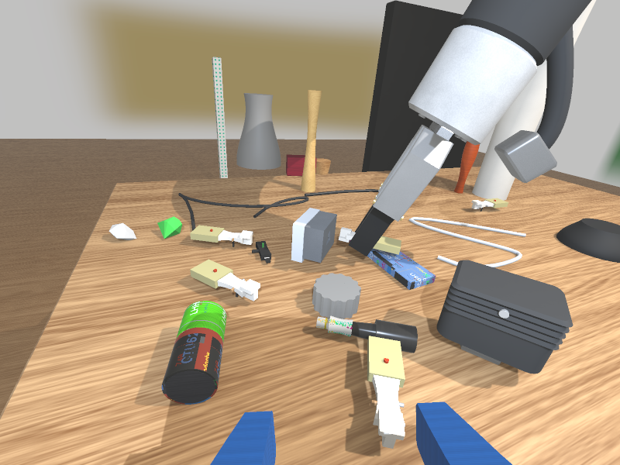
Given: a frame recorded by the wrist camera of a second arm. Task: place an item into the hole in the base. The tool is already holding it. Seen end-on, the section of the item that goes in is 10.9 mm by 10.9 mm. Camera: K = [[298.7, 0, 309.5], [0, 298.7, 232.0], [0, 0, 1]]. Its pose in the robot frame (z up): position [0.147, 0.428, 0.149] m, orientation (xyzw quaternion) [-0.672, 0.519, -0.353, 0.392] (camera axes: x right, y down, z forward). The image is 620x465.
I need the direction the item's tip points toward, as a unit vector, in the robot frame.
[0.11, 0.99, 0.04]
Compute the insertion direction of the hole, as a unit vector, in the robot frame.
[0.14, 0.99, 0.00]
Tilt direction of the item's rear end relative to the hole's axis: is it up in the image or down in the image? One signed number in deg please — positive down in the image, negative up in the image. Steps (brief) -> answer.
Tip at (340, 232)
50 mm back along its center line: (392, 245)
If it were straight, that would be at (392, 244)
The difference has a component of 1.2 px down in the image
At about 1.07 px/mm, that's 1.2 / 1.07 = 1.1 mm
Its rear end leans asin(1.1 / 50) = 1° that way, so its tip points up in the image
So: 1
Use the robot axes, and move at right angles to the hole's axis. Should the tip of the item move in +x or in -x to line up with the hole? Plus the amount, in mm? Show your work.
Move down in the image ≈ 6.2 mm, along [-0.45, 0.06, -0.89]
Move away from the camera ≈ -13.8 mm, along [0.88, -0.13, -0.45]
x: 6.2 × -0.45 + -13.8 × 0.88 = -14.9 mm
So: 14.9 mm -x
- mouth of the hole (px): (328, 236)
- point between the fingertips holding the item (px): (360, 242)
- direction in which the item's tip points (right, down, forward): [-0.94, -0.24, 0.23]
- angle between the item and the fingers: 70°
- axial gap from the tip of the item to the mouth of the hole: 7.4 mm
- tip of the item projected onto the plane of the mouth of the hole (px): (333, 231)
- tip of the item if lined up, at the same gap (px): (336, 238)
